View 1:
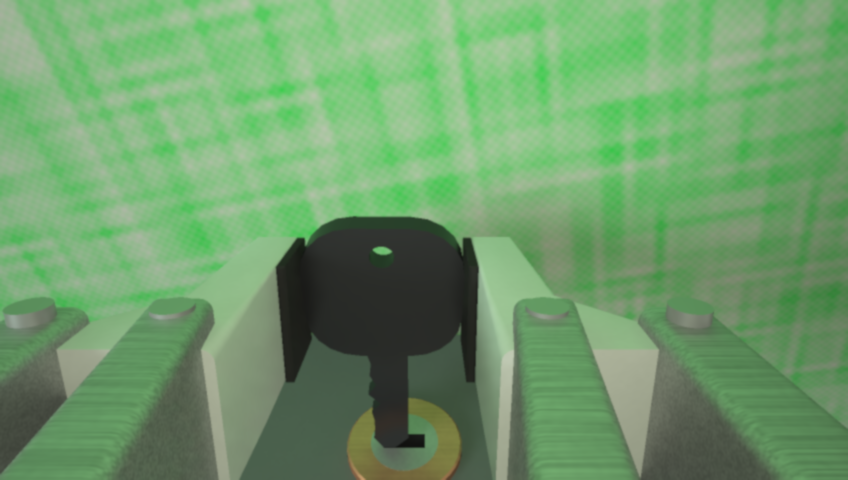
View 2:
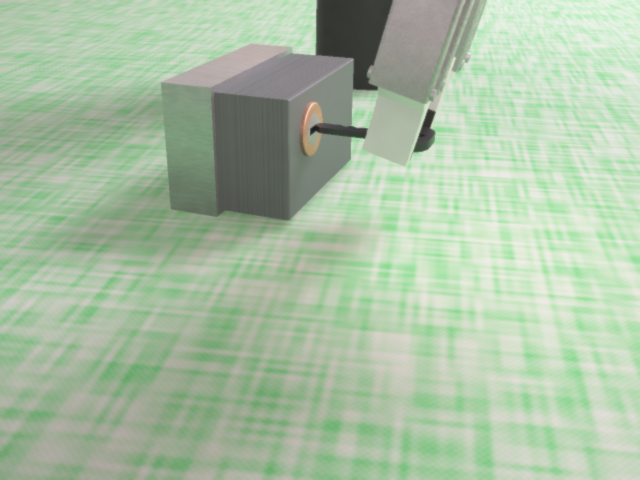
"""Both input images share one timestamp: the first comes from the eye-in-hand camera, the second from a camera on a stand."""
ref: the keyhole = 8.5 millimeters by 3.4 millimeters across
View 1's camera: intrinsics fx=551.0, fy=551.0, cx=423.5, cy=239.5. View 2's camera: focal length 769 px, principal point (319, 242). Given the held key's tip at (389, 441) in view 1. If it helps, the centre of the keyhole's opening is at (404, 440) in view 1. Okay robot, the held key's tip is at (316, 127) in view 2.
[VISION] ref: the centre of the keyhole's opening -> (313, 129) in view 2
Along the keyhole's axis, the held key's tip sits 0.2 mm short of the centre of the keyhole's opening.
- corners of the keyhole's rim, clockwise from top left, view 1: (384, 434), (425, 434), (425, 447), (383, 447)
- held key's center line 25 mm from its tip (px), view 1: (386, 352)
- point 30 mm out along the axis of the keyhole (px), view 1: (401, 331)
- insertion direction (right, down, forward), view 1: [0.00, 0.84, 0.54]
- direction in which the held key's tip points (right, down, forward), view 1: [-0.01, 0.84, 0.54]
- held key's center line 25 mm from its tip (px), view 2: (370, 133)
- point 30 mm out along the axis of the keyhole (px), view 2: (379, 137)
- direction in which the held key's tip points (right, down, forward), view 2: [-0.94, -0.16, 0.32]
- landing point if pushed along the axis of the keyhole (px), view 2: (315, 127)
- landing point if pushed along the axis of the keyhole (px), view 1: (389, 442)

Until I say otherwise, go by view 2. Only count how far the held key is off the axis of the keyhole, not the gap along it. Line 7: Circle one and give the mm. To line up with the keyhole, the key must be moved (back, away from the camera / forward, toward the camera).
Forward, toward the camera, 2.8 mm

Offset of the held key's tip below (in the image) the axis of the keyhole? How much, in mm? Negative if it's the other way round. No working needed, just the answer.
-1.2

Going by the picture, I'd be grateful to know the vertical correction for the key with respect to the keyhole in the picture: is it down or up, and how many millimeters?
Down, 1.2 mm

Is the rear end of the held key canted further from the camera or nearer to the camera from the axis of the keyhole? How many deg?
0°
